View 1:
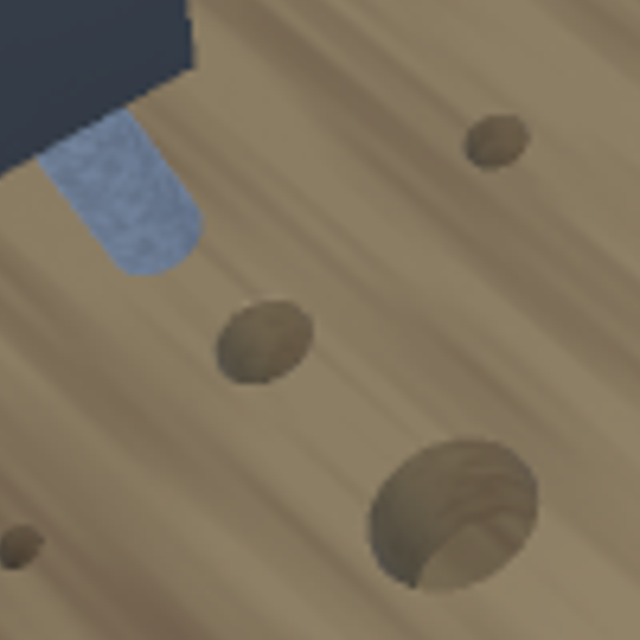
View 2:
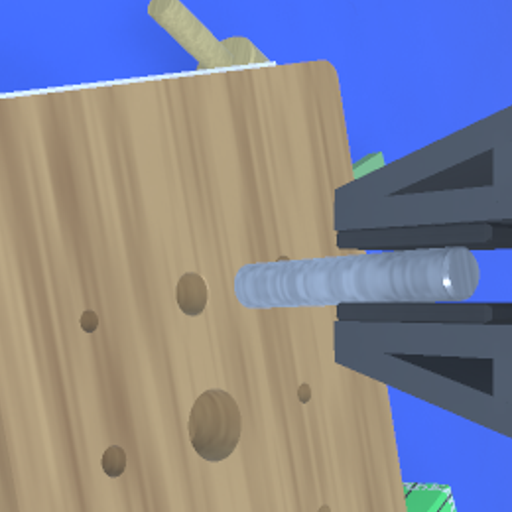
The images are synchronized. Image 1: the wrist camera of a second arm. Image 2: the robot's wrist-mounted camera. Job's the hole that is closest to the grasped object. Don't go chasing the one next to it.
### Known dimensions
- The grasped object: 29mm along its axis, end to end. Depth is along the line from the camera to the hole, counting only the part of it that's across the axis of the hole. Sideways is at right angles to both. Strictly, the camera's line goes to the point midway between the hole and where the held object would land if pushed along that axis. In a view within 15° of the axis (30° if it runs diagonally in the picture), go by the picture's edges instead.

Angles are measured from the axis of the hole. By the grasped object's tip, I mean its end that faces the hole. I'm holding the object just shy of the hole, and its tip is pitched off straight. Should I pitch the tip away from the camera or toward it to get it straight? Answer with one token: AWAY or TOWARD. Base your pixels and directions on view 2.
TOWARD
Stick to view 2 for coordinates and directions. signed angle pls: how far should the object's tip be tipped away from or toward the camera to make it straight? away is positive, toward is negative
-3°
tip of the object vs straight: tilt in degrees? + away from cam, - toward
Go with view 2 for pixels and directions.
+3°
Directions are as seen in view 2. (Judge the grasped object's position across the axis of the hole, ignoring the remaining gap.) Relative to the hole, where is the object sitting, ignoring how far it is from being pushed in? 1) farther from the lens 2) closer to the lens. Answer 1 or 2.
2
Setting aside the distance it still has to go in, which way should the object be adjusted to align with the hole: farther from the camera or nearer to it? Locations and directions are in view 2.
Farther
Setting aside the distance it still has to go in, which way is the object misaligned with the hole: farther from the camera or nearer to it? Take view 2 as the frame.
Nearer
